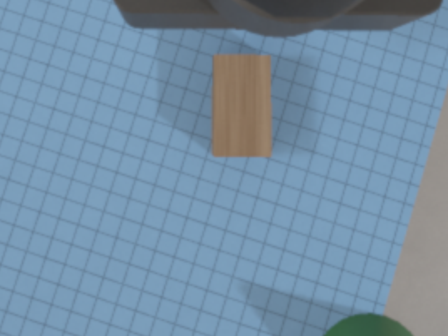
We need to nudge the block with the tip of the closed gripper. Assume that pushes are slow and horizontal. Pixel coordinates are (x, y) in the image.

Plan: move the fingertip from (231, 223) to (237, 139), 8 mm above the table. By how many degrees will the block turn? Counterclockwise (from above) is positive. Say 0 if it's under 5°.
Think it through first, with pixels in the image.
In the image, it goes mostly up.
The center of mass is at (240, 105).
The push's line passes through the center of mass.
Pushing up, through the center of mass, slides it with almost no turn.
Answer: 0
